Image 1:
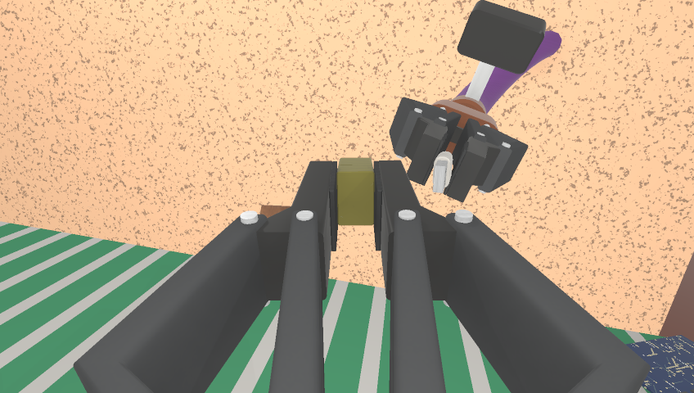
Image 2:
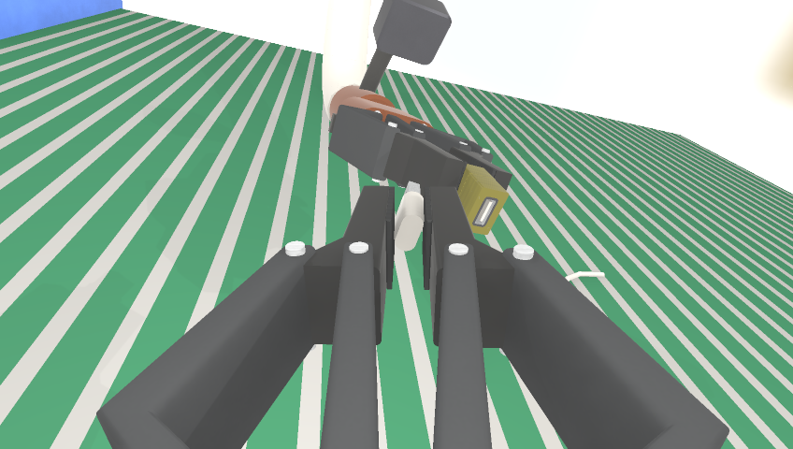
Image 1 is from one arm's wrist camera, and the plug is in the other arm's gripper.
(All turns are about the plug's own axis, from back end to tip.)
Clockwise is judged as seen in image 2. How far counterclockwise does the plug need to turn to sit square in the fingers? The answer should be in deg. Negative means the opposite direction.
+18

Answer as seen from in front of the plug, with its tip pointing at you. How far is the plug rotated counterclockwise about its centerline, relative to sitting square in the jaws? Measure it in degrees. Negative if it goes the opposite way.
+18

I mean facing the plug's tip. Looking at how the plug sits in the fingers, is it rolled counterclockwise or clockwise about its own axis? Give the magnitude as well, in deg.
counterclockwise, 18 degrees

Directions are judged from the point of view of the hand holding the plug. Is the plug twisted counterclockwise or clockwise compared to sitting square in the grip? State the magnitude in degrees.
clockwise, 18 degrees

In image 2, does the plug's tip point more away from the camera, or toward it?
away
